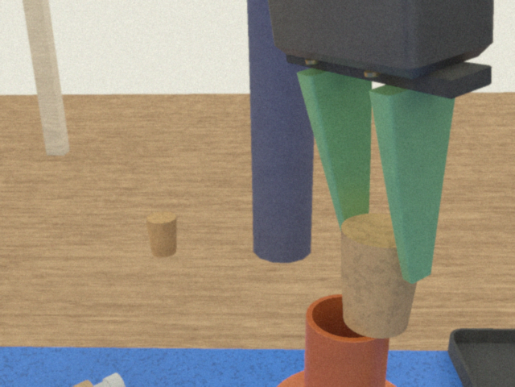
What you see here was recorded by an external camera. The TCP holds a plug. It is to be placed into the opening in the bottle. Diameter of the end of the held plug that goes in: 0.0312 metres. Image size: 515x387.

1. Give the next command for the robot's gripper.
Move the plug 12 mm left. Then slide it straight in.
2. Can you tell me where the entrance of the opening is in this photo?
x=347, y=316
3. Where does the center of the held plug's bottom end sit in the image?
x=375, y=319
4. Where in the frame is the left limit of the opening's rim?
x=312, y=312
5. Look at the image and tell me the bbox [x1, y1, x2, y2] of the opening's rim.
[311, 296, 384, 337]
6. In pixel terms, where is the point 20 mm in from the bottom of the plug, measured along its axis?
x=378, y=278
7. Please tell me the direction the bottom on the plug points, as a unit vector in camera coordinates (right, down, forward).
[0.01, 0.93, 0.36]
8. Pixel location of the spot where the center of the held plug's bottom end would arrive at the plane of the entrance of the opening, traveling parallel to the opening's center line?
x=375, y=319
